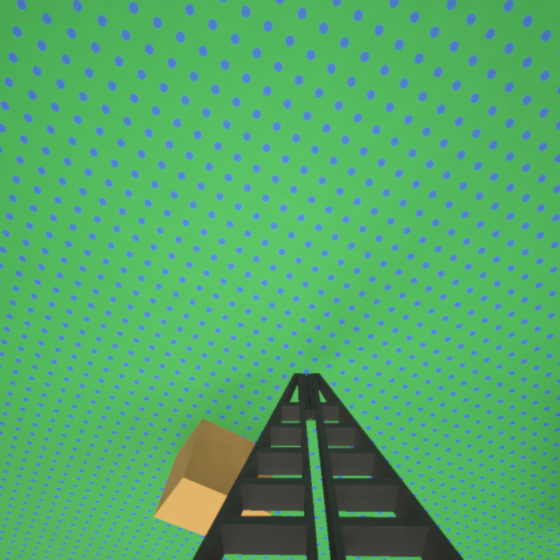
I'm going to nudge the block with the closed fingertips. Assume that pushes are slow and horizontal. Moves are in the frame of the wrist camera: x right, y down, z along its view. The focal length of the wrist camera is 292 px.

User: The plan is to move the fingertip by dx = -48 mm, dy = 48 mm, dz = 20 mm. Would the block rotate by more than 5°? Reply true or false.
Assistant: true

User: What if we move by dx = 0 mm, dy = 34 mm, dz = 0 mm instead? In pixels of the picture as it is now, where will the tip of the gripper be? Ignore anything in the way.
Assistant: [306, 447]

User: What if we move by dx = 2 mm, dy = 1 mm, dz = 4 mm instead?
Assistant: [310, 377]

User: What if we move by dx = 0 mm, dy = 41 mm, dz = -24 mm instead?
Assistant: [311, 496]

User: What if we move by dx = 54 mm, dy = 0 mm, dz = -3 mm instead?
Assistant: [419, 380]

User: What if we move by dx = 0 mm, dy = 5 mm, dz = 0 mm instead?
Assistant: [306, 387]
